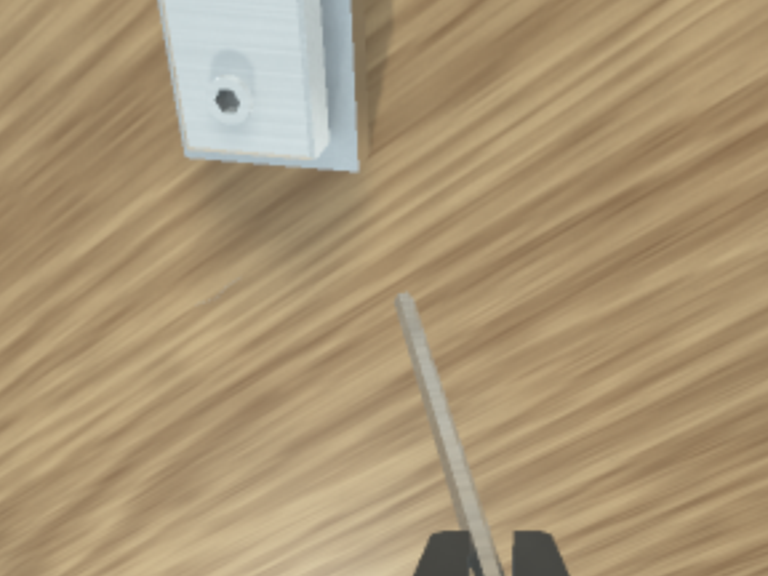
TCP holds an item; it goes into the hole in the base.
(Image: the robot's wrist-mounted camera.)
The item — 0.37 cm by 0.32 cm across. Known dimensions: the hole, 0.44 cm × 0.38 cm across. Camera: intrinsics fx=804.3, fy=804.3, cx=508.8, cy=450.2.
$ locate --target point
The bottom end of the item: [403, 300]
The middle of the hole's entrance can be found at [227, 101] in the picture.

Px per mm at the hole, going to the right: 5.8
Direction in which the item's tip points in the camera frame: [-0.25, -0.62, 0.74]
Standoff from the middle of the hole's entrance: 8.4 mm
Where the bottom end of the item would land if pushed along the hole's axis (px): [410, 280]
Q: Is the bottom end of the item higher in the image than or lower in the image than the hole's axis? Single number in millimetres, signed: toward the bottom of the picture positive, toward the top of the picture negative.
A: 32.3
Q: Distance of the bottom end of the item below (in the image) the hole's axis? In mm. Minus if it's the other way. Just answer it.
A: 32.3
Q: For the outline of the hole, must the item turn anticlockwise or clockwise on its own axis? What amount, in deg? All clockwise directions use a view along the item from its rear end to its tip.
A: Hard to tell from this view: probably between 8° clockwise and 21° anticlockwise. A closer look or another angle would help.
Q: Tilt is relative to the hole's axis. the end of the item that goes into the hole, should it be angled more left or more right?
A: right
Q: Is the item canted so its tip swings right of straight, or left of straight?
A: Left
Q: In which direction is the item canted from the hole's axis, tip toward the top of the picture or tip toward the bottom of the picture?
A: Up
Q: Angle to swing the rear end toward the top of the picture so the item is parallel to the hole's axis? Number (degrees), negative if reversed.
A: 2
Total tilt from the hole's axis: 17°
